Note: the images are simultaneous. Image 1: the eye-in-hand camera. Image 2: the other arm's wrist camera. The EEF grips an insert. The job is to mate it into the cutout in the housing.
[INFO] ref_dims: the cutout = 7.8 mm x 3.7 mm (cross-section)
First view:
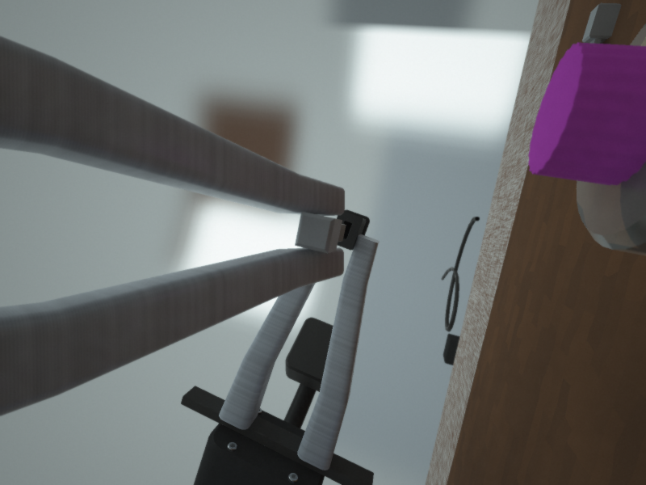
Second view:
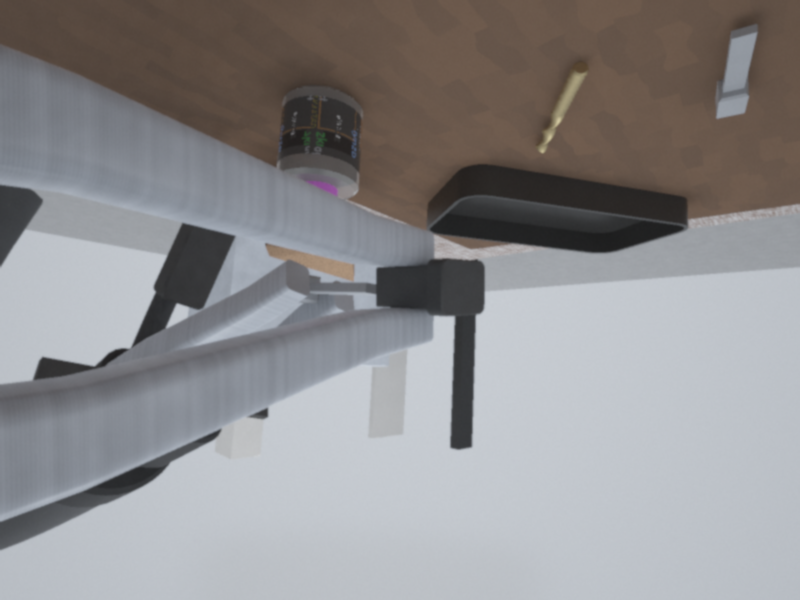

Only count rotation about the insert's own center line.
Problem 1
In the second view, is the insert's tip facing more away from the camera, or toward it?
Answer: Toward
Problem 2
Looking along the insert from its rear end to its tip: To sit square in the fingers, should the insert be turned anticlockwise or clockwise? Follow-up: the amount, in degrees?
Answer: 11 degrees anticlockwise
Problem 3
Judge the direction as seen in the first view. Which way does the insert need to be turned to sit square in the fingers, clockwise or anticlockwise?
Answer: Anticlockwise
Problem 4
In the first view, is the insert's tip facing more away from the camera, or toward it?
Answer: Away
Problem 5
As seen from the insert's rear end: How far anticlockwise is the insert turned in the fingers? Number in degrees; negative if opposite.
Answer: -11
